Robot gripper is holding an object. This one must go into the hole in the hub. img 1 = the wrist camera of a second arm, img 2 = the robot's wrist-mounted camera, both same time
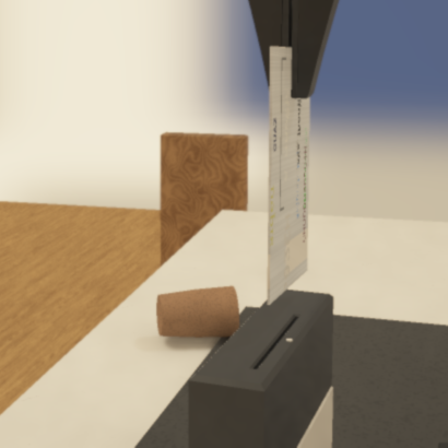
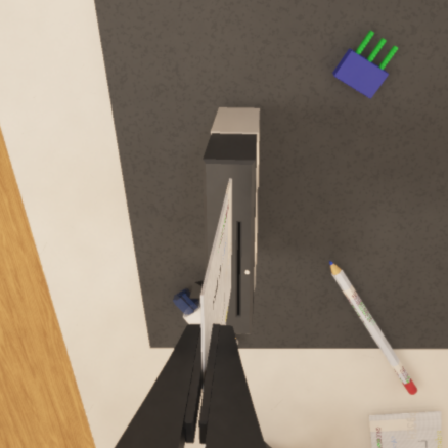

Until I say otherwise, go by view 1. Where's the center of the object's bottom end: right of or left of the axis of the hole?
Right
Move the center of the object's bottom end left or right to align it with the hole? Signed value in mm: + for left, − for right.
3.7
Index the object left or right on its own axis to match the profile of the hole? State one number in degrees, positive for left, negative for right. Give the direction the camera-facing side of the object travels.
0
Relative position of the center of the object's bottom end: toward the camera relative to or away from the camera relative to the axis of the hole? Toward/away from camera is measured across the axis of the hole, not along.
Away
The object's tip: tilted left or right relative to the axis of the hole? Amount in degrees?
0°
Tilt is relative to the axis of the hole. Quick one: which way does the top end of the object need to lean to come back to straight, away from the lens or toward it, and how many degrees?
Toward the lens, 3°
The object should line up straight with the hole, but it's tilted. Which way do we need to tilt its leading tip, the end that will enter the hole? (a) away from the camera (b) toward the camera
a
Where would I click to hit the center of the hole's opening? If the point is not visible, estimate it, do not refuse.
(277,339)
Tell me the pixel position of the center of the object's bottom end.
(288,286)
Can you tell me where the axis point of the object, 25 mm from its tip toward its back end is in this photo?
(289,218)
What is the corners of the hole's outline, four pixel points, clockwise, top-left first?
(294,315), (298,315), (256,367), (252,366)
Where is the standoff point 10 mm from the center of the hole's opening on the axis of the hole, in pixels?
(277,310)
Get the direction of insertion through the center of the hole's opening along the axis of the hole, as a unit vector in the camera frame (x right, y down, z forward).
[-0.01, 0.99, 0.12]
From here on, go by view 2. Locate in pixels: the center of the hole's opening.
(238,271)
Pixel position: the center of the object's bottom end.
(230,234)
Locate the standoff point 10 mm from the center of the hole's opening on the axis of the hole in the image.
(237,284)
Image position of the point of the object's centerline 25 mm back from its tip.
(225,263)
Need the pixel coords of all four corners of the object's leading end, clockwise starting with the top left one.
(229,181), (231,181), (231,283), (229,283)
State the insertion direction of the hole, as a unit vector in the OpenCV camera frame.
[0.07, -0.38, 0.92]
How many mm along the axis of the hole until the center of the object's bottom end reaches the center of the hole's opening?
10.2 mm
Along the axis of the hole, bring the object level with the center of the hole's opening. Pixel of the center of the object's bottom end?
(232,223)
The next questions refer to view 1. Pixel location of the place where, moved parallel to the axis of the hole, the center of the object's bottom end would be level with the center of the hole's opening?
(288,314)
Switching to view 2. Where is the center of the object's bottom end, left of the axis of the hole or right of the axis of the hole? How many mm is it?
5.8 mm left
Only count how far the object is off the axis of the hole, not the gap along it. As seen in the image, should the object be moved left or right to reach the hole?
Right
